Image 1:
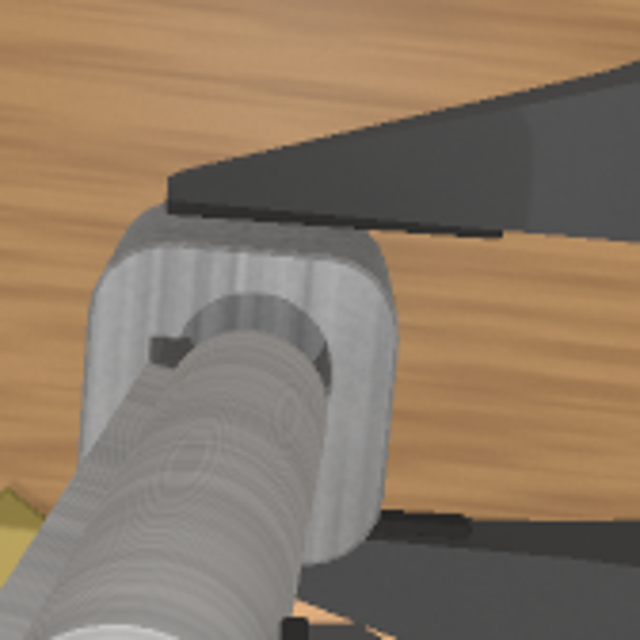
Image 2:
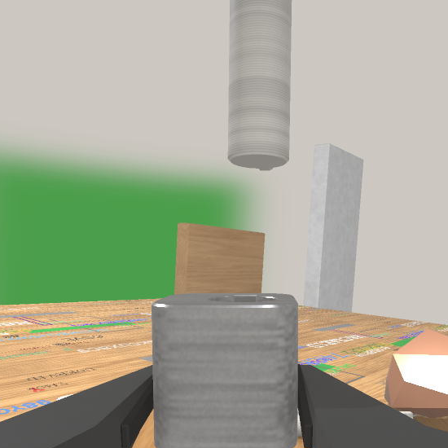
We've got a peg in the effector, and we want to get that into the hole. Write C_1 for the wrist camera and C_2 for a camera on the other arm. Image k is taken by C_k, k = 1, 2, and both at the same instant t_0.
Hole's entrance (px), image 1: [251, 373]
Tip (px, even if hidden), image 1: [247, 409]
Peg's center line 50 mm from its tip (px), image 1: [176, 603]
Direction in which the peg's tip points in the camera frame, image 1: [0.05, -0.18, 0.98]
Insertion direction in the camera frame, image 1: [0.01, -0.20, 0.98]
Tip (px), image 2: [258, 161]
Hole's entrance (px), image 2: [242, 298]
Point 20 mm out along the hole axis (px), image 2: [242, 201]
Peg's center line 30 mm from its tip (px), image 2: [260, 11]
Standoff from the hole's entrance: 28 mm
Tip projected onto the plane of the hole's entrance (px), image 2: [258, 298]
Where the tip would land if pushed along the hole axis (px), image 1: [255, 337]
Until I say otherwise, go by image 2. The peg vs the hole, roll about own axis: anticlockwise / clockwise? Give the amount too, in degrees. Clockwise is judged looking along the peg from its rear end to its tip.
Clockwise, 10°
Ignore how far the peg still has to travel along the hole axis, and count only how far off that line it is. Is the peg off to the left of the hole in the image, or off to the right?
It's off to the right.
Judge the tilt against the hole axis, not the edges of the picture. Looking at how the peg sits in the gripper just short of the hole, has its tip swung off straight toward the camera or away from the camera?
Its tip has swung 3° toward the camera.
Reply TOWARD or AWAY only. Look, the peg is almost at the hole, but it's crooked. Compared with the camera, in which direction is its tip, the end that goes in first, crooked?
TOWARD
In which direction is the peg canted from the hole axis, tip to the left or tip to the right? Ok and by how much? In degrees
Left, 1°
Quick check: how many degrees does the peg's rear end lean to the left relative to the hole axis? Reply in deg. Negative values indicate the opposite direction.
-1
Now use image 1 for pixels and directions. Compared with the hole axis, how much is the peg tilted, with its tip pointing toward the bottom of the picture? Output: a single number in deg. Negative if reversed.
+1
